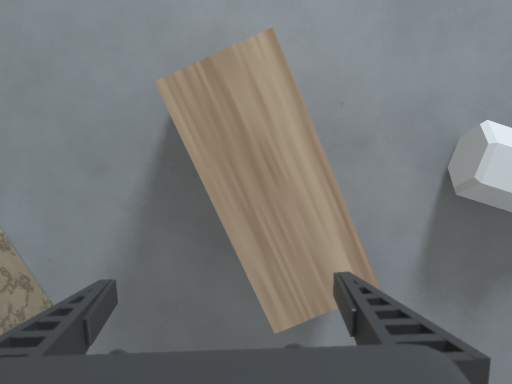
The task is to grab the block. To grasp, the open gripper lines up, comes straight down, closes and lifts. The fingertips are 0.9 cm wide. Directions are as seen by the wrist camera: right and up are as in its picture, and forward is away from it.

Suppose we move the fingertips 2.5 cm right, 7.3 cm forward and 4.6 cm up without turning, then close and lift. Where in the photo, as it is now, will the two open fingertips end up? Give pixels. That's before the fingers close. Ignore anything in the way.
(211, 167) and (357, 163)

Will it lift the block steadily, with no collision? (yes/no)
no
